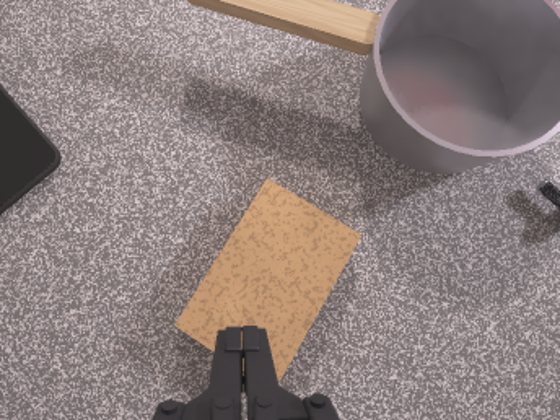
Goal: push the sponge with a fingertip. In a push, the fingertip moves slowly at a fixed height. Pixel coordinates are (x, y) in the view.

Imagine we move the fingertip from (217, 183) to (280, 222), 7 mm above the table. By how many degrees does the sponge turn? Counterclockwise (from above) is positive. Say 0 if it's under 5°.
-33

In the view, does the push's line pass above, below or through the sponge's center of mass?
Above it
